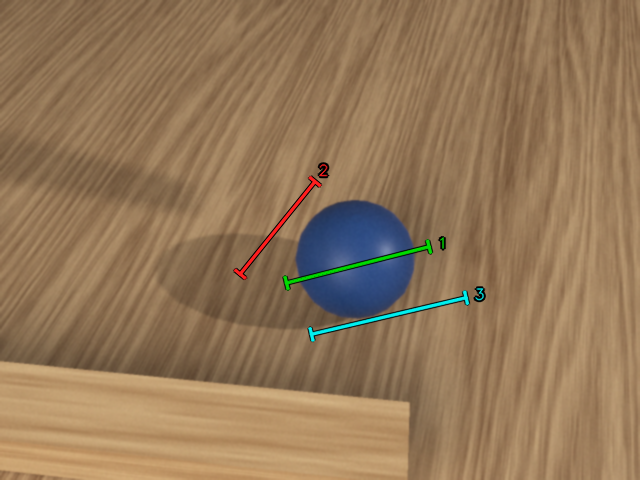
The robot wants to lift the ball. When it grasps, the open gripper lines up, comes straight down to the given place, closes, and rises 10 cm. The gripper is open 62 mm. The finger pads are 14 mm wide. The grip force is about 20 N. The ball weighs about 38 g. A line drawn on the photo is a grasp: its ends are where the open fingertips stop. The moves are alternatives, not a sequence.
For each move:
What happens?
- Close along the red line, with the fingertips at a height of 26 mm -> The fingers miss it, and close on air.
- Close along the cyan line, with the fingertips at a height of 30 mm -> The fingers miss it, and close on air.
